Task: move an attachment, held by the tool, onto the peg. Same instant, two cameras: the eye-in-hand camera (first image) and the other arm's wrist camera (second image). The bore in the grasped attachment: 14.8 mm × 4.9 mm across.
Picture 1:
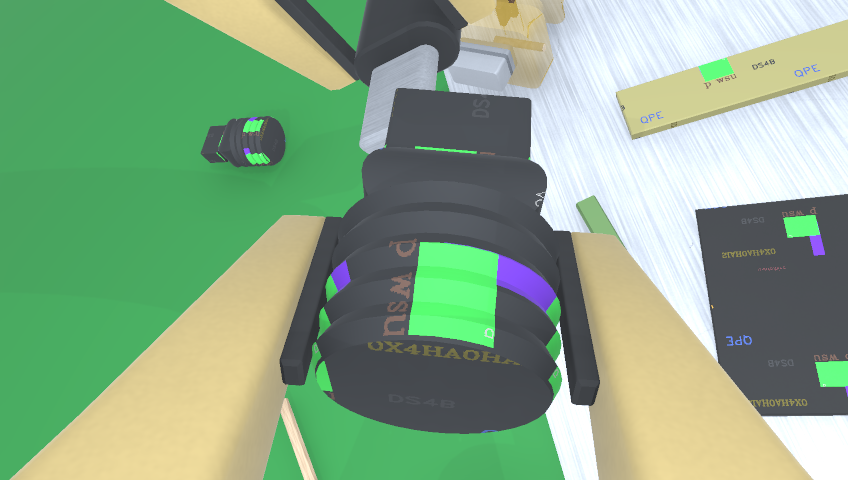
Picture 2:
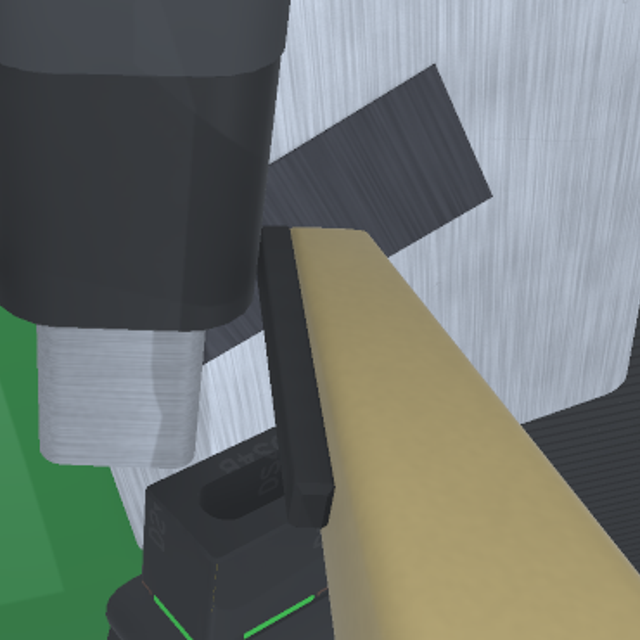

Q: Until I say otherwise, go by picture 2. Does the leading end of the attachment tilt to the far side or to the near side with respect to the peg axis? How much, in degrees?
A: far side, 3°
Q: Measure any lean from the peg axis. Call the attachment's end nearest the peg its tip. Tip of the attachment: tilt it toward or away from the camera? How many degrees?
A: Toward, 3°
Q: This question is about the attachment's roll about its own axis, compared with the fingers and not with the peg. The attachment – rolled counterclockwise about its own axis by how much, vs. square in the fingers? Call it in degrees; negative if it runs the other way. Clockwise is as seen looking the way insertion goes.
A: 0
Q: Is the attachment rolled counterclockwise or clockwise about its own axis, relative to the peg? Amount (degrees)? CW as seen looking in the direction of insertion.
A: clockwise, 35°
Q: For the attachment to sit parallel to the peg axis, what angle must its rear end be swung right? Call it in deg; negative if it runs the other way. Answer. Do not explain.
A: -1
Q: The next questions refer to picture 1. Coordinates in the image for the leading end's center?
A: (461, 117)
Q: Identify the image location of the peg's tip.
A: (393, 141)
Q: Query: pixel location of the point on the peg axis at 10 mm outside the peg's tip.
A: (387, 187)
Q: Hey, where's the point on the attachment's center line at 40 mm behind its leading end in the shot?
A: (437, 347)
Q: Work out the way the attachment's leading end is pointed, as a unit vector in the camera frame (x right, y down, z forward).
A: [0.11, -0.81, 0.58]
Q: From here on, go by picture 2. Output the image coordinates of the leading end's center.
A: (266, 479)
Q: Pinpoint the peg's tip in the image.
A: (116, 457)
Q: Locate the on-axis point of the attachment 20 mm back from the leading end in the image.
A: (249, 622)
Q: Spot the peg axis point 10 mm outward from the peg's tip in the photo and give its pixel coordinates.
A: (114, 528)
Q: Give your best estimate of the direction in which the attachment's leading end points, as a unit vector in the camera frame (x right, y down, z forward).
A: [0.00, -0.85, -0.52]
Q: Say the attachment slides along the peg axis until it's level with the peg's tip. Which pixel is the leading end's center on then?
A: (268, 466)
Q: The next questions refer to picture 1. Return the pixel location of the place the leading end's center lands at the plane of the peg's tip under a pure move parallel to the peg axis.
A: (461, 110)
